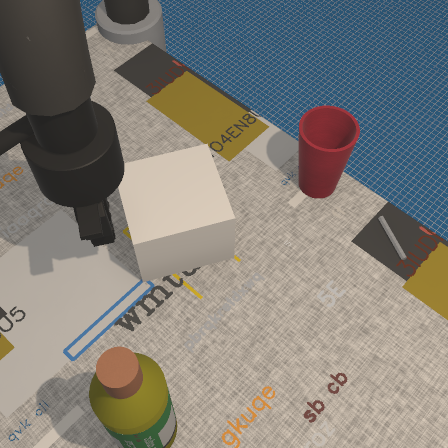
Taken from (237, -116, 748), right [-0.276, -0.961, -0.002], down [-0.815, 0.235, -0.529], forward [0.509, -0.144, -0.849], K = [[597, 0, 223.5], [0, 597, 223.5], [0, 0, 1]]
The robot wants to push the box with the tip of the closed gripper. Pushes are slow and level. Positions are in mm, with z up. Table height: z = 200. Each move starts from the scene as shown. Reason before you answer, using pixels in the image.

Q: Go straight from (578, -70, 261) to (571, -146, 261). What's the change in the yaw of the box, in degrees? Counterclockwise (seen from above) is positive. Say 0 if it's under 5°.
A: Center of mass: (175, 213)
Path: (83, 214) to (160, 202)
Looking along the push, its line passes 1 mm left of the center of mass.
That leaves almost no lever to turn it.
Answer: 0

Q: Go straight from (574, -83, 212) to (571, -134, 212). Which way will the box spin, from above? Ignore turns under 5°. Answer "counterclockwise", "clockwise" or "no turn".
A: Center of mass: (175, 213)
Path: (106, 240) to (153, 231)
The line of the push goes through the center of mass.
That leaves almost no lever to turn it.
Answer: no turn
